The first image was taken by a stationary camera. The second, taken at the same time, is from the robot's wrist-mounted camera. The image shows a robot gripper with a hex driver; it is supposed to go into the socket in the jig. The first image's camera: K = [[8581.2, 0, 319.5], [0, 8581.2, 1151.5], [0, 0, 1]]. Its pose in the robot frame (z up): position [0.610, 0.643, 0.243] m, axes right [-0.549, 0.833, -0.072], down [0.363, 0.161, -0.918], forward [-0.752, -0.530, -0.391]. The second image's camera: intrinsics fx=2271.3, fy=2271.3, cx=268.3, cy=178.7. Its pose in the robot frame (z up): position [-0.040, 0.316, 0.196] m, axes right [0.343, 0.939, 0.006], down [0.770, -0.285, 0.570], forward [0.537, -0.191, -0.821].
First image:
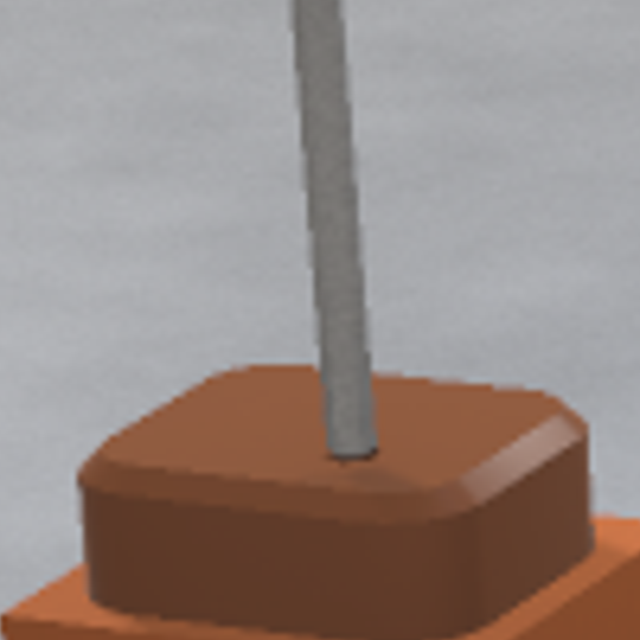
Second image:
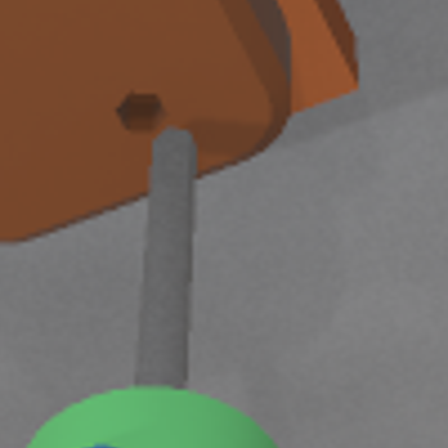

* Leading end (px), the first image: [352, 450]
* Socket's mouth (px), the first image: [353, 453]
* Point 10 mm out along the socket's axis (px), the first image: [345, 336]
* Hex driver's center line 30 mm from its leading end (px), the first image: [323, 91]
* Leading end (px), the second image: [175, 143]
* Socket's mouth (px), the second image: [141, 112]
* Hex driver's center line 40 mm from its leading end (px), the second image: [157, 435]
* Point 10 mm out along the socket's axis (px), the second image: [137, 175]
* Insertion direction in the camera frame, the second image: [-0.01, -0.57, 0.82]
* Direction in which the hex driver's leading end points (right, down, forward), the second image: [0.00, -0.57, 0.82]
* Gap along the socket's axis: 1.6 mm
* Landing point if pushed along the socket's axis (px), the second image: [175, 134]
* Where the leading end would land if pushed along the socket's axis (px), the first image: [353, 469]
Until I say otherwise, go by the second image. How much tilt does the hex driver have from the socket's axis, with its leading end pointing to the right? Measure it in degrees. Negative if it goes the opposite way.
0
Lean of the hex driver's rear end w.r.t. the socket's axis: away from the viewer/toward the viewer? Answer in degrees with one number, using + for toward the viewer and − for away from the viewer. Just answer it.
0
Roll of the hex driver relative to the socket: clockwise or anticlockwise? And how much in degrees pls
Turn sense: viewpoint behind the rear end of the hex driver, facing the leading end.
Can't tell exactly from this view: somewhere between 27 degrees clockwise and 2 degrees anticlockwise. I'd look again from closer, or from another side.
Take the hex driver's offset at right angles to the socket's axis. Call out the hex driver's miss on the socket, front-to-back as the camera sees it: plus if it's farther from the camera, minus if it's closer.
+2.1 mm
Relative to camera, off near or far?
Far
